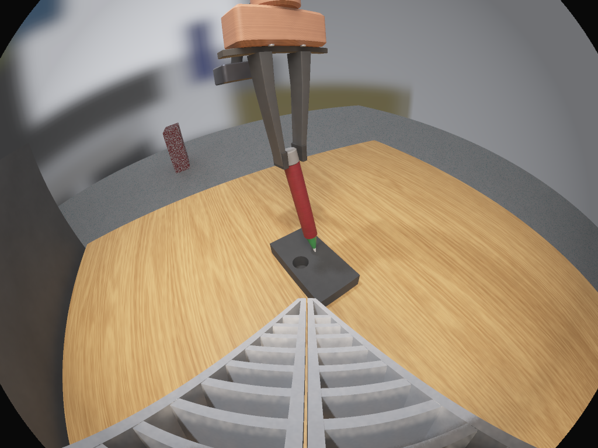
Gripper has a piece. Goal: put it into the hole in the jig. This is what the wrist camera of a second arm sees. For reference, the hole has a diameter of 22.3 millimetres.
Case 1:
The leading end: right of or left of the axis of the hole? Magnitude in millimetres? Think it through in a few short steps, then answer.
Leading end at [315, 251], hole at [300, 262]
Gap along the axis ≈ 1.9 mm
Pushed straight in, it lands at [315, 252]
Its miss has a component of 15.2 px right
Scale that way ≈ 0.72 px/mm
Offset = 15.2 / 0.72 = 21.1 mm
So: Right, 21.1 mm
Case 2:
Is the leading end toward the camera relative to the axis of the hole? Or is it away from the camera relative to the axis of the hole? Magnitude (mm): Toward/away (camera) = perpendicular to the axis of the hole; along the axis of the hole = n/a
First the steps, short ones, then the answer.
Leading end at [315, 251], hole at [300, 262]
Gap along the axis ≈ 1.9 mm
Pushed straight in, it lands at [315, 252]
Its miss has a component of 8.9 px away from the camera
Scale that way ≈ 0.54 px/mm
Offset = 8.9 / 0.54 = 16.5 mm
So: Away, 16.5 mm
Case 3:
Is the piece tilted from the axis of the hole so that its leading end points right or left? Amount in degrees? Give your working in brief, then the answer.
Leading end at [315, 251]
50 mm back along its center line: [307, 224]
If it were straight, that would be at [314, 224]
The difference has a component of 6.3 px left
At about 0.79 px/mm, that's 6.3 / 0.79 = 8.0 mm
Its rear end leans asin(8.0 / 50) = 9° that way, so its leading end points right
So: Right, 9 degrees
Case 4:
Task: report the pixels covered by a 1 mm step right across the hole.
0.7
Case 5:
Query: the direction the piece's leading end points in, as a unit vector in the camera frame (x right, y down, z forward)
[0.23, 0.78, 0.59]
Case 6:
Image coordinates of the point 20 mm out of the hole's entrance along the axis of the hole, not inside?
[299, 252]
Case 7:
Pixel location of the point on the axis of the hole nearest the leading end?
[300, 261]
